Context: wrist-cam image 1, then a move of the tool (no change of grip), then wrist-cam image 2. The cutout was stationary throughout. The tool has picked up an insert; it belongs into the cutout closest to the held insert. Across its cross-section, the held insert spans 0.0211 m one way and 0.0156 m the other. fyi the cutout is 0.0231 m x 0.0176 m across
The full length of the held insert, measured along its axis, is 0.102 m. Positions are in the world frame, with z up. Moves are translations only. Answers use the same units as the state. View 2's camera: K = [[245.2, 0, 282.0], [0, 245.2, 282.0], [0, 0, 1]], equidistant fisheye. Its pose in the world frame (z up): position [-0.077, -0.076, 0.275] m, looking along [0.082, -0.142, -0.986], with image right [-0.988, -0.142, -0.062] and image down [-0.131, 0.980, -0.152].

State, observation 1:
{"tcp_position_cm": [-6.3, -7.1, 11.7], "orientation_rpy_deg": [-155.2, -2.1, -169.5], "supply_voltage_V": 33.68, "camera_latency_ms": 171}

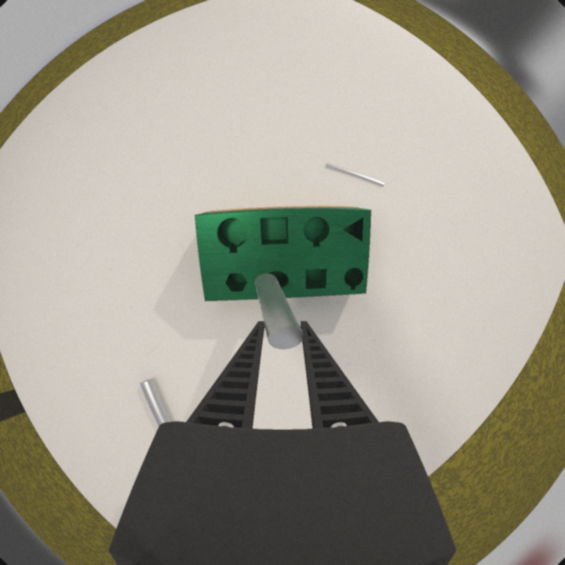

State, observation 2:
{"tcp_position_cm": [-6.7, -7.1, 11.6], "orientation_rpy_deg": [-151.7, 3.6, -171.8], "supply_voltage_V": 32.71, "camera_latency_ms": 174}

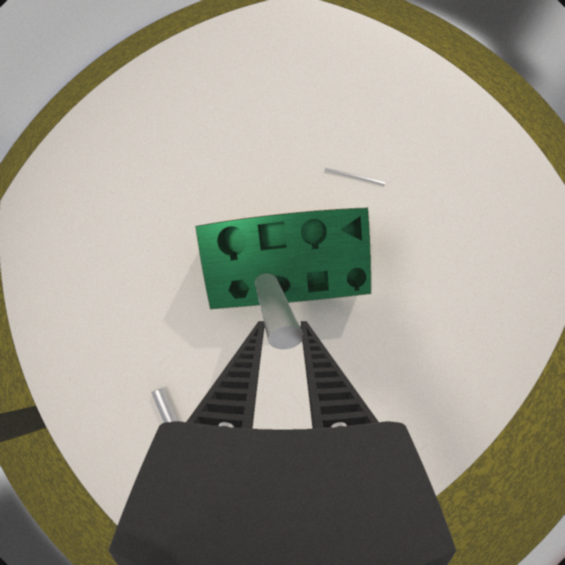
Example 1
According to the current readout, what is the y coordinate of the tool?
-7.1 cm
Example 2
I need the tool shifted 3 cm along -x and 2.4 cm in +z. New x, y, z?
[-9.7, -7.1, 14.0]
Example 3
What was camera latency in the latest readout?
174 ms
